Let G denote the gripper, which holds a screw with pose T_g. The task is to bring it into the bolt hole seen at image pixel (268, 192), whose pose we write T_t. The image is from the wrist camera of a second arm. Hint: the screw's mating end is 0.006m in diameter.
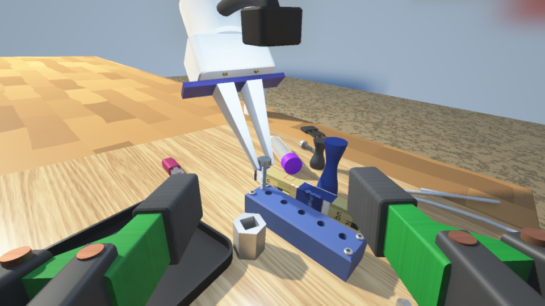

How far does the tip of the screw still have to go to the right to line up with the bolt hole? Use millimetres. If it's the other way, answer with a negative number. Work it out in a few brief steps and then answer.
Tip at [263, 188], bolt hole at [268, 192]
Gap along the axis ≈ 1.2 mm
Pushed straight in, it lands at [263, 189]
Its miss has a component of 5.7 px to the left
Scale that way ≈ 0.95 px/mm
Offset = 5.7 / 0.95 = 6.0 mm
Answer: 6.0
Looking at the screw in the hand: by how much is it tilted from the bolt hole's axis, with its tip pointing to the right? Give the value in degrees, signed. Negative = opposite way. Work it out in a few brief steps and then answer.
Tip at [263, 188]
30 mm back along its center line: [264, 162]
If it were straight, that would be at [264, 163]
The difference has a component of 0.3 px to the left
At about 0.99 px/mm, that's 0.3 / 0.99 = 0.3 mm
Its tail end leans asin(0.3 / 30) = 1° that way, so its tip points to the right
Answer: 1
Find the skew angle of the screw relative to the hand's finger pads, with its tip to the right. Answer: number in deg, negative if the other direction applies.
-5
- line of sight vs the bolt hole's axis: 55°
